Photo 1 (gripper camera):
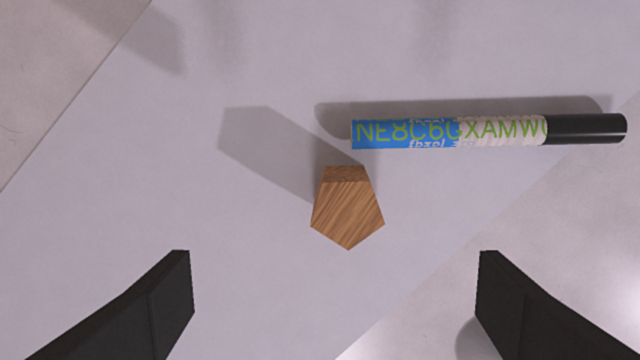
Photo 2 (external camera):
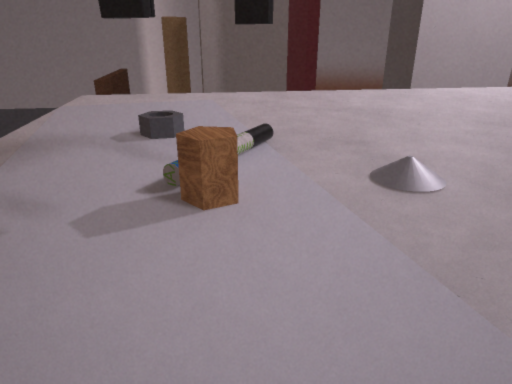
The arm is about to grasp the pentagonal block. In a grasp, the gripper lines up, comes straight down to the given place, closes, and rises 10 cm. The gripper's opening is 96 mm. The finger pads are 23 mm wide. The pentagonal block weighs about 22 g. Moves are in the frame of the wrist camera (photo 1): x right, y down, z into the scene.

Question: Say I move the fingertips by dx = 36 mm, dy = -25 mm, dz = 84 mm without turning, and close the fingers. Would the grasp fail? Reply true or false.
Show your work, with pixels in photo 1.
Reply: Open fingertips: [305, 197] and [482, 196]
Their height above the table: 12 mm
Way in: clear.
The fingers overlap it by 29 mm from their tips.
Width at the pads: 34 mm
Once gripped, the pads press on it head-on.
Weight: about 22 g
Center of mass: [345, 201], 1 mm horizontally from the middle of where it's gripped
The pads can hold that.
Answer: false
